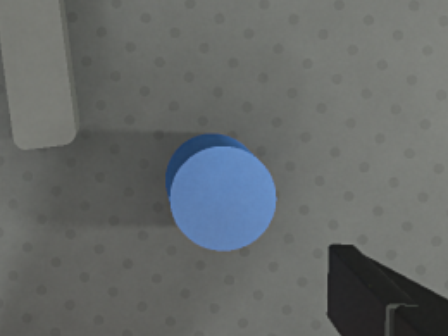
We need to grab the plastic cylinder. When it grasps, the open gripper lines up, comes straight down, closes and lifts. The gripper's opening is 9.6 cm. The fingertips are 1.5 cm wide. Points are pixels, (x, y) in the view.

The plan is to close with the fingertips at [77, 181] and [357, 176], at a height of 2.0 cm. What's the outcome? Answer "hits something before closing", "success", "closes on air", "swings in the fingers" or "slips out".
success
